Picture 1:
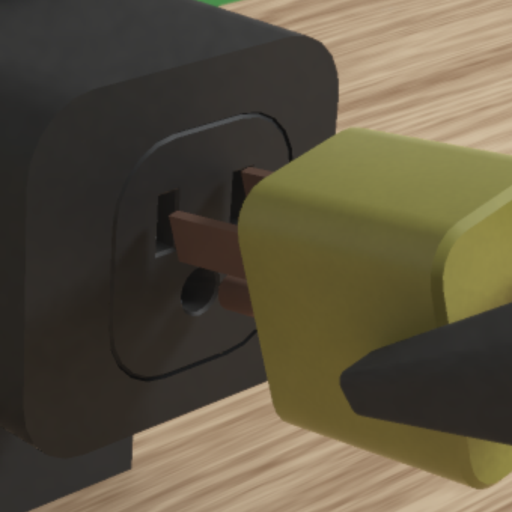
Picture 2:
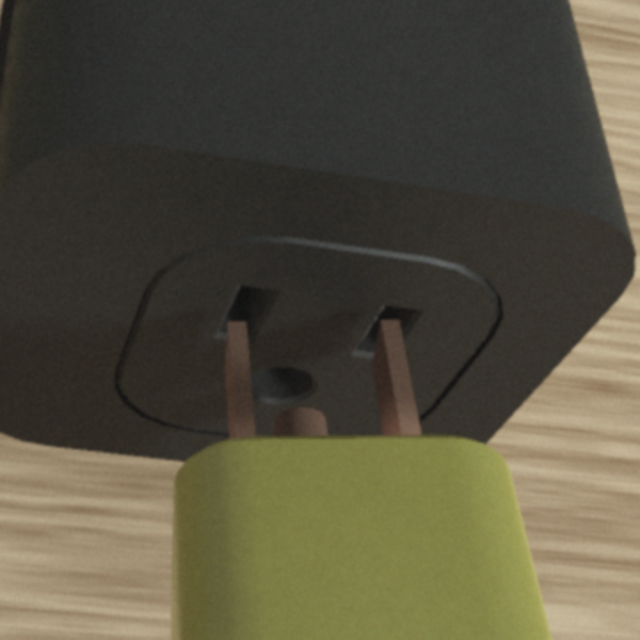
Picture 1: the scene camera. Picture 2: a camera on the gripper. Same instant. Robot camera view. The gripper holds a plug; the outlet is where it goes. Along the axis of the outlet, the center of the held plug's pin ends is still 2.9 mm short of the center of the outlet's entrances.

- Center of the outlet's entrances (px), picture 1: [202, 248]
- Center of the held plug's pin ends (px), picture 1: [220, 249]
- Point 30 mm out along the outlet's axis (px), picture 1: [385, 330]
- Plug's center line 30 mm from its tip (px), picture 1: [408, 299]
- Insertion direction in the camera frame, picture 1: [-0.60, -0.34, 0.72]
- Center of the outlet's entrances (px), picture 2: [299, 354]
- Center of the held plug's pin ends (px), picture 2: [304, 378]
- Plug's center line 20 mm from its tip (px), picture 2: [330, 587]
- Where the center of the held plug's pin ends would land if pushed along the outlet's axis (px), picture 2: [302, 349]
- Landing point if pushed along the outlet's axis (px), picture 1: [203, 242]
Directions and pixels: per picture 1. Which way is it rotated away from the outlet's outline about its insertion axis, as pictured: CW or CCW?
CCW
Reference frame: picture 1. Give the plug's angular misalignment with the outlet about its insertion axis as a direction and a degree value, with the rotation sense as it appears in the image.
anticlockwise 12 deg
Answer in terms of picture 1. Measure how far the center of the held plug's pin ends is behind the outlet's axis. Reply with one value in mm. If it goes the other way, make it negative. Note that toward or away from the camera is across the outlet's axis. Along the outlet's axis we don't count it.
-0.4
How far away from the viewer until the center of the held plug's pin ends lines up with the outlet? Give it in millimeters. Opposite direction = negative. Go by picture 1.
0.4
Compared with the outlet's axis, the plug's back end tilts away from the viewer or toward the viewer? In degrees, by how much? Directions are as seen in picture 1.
Toward, 4°
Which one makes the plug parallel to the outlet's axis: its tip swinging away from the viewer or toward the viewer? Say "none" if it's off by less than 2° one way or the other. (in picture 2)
Toward
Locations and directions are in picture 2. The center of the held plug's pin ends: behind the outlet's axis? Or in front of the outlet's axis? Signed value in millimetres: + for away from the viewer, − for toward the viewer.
-0.8
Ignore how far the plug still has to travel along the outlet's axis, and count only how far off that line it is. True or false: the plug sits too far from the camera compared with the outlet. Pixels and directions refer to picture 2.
False
